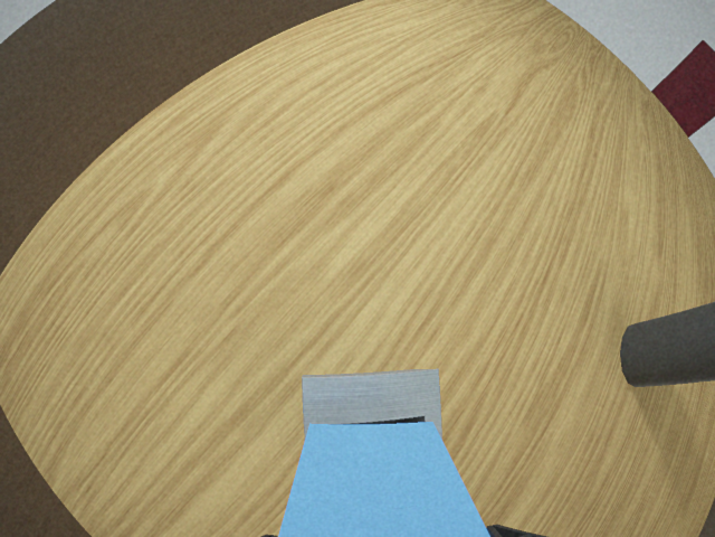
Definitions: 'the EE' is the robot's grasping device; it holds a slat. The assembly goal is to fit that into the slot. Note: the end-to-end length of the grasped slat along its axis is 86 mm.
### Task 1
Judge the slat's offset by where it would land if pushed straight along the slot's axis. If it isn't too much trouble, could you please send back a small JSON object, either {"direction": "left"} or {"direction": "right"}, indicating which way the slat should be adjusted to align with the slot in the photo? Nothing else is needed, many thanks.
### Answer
{"direction": "right"}
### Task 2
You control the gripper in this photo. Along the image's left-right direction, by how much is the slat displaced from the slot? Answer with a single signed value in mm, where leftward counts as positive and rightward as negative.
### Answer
+4.4 mm
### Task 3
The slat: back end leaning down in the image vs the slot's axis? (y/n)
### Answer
Yes
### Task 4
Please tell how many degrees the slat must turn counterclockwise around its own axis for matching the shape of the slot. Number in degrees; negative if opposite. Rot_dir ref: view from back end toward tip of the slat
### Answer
1
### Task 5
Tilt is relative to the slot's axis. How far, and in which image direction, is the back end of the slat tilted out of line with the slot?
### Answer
8° to the left
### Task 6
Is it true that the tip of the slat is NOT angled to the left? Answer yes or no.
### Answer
yes
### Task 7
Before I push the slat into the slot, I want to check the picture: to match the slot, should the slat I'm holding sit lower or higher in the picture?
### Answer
lower
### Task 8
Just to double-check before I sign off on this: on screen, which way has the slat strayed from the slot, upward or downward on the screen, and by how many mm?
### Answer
Upward, 3.0 mm
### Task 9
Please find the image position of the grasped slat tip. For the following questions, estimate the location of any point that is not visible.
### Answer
(371, 430)
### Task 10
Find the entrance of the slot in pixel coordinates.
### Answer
(373, 429)
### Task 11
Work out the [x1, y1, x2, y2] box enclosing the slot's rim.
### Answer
[316, 416, 425, 439]
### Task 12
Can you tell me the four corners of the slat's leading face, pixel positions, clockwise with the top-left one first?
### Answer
(309, 423), (432, 421), (431, 433), (310, 435)
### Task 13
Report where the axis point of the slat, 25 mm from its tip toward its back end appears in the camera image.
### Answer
(374, 460)
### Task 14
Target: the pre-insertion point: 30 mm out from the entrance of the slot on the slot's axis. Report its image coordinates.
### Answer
(387, 441)
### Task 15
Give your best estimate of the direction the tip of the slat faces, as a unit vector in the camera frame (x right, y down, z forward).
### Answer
[-0.01, -0.01, 1.00]
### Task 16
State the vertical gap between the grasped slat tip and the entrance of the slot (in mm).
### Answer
18.2
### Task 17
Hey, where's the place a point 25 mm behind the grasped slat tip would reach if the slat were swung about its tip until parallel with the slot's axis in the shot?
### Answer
(384, 442)
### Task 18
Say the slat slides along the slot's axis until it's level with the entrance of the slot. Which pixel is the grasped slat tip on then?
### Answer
(364, 423)
